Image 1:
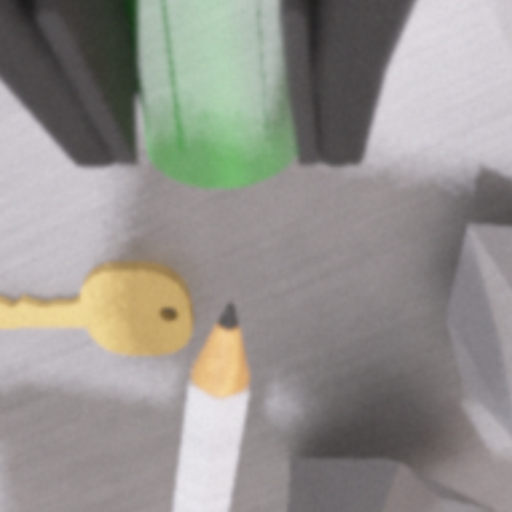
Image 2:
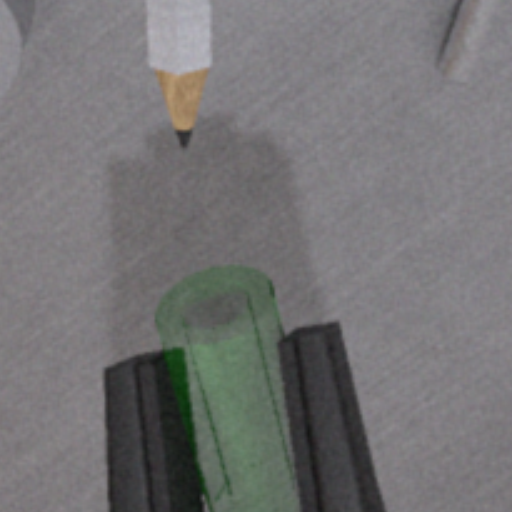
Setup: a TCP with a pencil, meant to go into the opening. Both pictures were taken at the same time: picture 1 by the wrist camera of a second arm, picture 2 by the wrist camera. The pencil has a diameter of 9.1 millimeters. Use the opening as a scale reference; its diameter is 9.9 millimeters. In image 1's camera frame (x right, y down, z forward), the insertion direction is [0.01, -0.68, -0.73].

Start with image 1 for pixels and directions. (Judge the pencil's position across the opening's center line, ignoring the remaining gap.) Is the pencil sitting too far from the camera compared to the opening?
Yes
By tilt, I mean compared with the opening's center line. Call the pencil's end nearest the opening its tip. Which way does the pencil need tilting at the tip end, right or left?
Left
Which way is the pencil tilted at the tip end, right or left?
Right
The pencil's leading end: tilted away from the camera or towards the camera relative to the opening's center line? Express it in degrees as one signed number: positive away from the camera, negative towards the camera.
-2
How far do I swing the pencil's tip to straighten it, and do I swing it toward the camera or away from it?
2°, away from the camera
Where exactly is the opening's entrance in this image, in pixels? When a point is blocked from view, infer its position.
[223, 141]
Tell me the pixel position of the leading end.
[230, 305]
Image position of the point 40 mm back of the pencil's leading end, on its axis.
[201, 501]
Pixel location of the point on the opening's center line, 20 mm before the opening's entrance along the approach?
[236, 277]
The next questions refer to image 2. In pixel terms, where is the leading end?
[184, 146]
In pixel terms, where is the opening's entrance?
[214, 303]
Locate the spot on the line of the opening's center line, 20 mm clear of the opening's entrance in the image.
[184, 183]
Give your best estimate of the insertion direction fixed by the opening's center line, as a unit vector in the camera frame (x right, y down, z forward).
[0.17, 0.91, 0.37]
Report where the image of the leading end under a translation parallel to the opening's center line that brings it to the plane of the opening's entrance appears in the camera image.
[223, 298]
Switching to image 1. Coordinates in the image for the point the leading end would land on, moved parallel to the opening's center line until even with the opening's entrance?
[213, 137]
